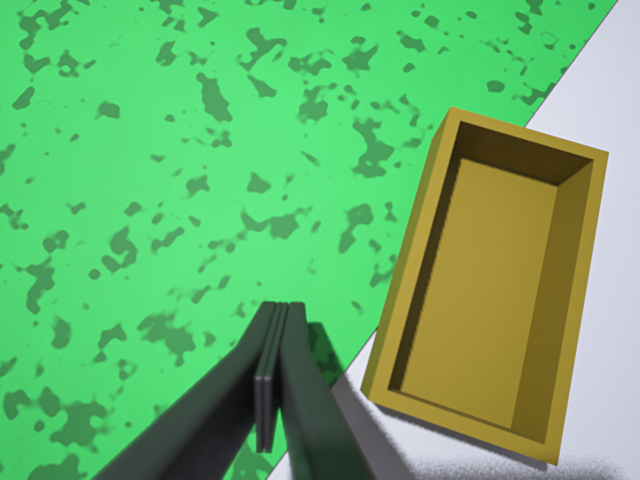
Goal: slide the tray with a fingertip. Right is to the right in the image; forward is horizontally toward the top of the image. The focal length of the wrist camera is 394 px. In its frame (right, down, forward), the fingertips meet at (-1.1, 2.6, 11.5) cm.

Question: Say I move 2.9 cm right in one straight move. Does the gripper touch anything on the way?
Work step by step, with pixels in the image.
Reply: Path of the gripper's tip: (283, 328) to (383, 326)
Height above the table: 1.3 cm to 1.3 cm
After 1.8 cm, a finger hits the tray at (375, 373).
Answer: Yes

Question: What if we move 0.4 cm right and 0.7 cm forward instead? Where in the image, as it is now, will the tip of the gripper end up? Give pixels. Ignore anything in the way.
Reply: (295, 304)

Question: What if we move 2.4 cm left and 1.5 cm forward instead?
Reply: (203, 275)

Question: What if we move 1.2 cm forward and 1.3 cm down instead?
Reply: (287, 293)
